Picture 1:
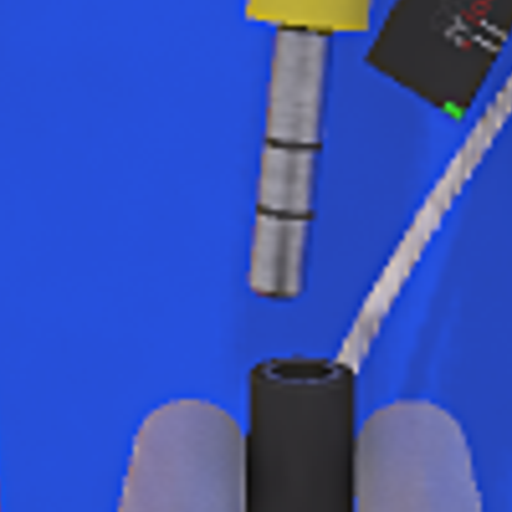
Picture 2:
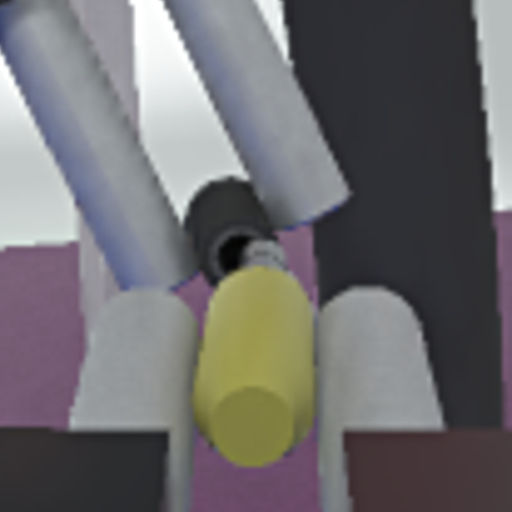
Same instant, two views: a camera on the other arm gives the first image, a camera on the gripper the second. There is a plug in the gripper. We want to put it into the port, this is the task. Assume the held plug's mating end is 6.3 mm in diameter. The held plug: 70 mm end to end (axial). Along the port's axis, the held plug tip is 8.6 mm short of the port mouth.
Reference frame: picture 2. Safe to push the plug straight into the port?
No. Swing the plug's tail end 5° right and 4° up in the image, pivoting on its leading end. Move the plug 2.8 mm left and 1.1 mm down in the image. Then guide it straight in.
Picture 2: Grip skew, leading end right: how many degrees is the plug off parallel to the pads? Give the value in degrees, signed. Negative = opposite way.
1
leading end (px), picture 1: [276, 294]
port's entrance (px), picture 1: [302, 371]
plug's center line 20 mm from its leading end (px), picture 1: [296, 114]
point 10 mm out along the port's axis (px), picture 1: [303, 283]
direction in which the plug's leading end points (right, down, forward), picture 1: [-0.10, 0.94, 0.33]
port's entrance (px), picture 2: [240, 257]
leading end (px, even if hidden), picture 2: [263, 260]
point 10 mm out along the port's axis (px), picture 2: [243, 269]
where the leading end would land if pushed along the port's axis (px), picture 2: [259, 250]
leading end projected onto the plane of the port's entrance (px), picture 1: [275, 370]
